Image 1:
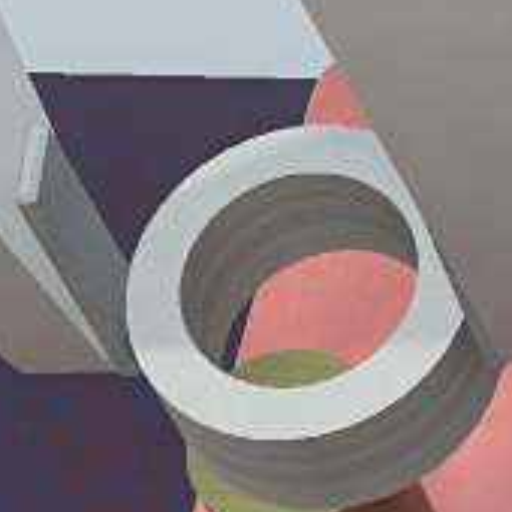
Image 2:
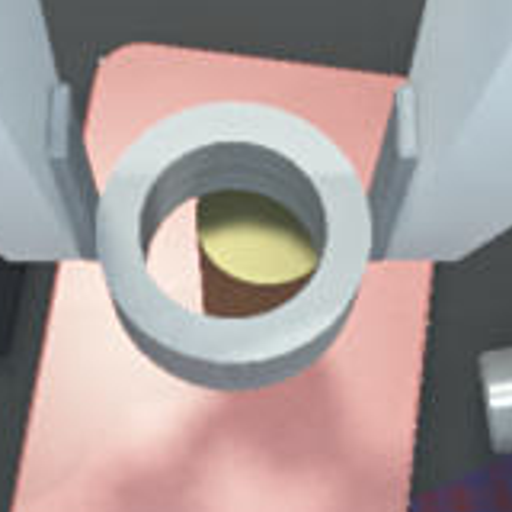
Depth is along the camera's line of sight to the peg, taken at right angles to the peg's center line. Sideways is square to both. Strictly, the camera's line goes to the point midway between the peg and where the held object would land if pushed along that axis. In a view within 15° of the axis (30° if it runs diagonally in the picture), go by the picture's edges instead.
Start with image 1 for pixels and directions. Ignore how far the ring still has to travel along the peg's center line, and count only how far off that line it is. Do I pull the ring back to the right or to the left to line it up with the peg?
left
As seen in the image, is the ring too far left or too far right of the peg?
Too far right
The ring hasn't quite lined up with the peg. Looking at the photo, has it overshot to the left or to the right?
It has overshot to the right.
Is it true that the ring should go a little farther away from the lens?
No
